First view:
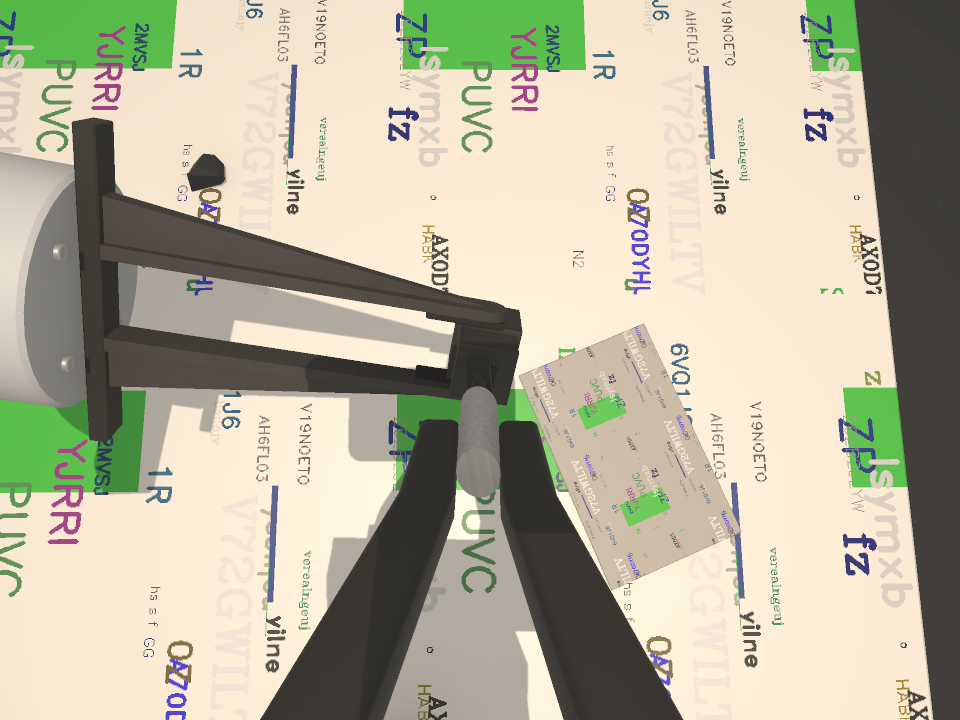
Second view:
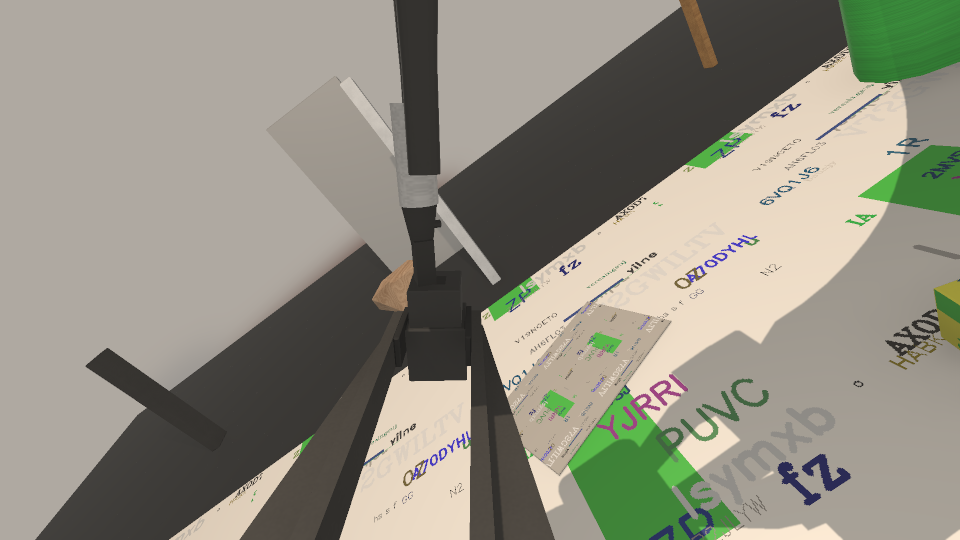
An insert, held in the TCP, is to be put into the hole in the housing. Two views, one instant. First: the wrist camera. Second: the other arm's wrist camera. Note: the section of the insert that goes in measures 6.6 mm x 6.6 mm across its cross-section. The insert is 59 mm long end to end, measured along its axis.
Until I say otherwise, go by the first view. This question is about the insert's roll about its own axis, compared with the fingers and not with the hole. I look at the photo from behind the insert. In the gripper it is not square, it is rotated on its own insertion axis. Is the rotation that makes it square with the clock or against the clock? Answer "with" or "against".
with
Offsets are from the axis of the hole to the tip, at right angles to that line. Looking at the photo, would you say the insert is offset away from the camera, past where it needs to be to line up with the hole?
No
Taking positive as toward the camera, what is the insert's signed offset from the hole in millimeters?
+3.7 mm
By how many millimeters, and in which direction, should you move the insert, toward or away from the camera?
3.7 mm away from the camera
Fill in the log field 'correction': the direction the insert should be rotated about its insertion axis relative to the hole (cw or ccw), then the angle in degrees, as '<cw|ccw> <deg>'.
cw 19
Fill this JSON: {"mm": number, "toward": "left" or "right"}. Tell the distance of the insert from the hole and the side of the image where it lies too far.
{"mm": 1.3, "toward": "left"}
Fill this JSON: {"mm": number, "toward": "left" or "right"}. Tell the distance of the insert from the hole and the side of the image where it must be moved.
{"mm": 1.3, "toward": "right"}
